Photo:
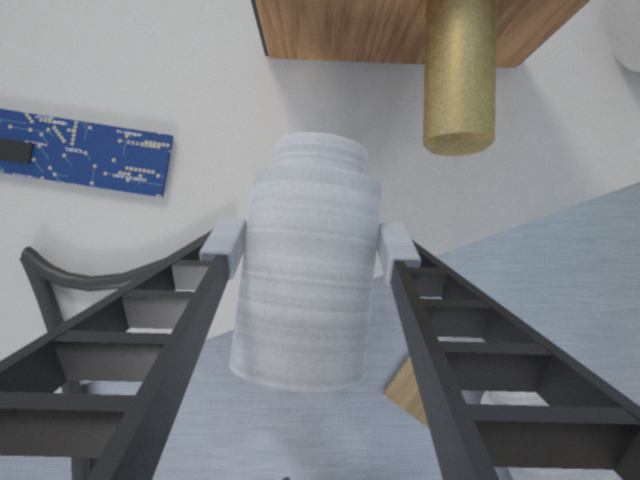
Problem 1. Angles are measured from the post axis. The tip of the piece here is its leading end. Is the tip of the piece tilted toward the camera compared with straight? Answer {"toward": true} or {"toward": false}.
{"toward": false}
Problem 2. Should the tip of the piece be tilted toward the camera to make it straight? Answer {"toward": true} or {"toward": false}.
{"toward": true}
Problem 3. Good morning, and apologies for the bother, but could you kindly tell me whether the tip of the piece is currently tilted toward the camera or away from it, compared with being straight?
Away
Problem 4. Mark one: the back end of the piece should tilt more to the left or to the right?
right
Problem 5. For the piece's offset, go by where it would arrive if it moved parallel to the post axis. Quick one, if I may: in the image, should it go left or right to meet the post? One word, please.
right
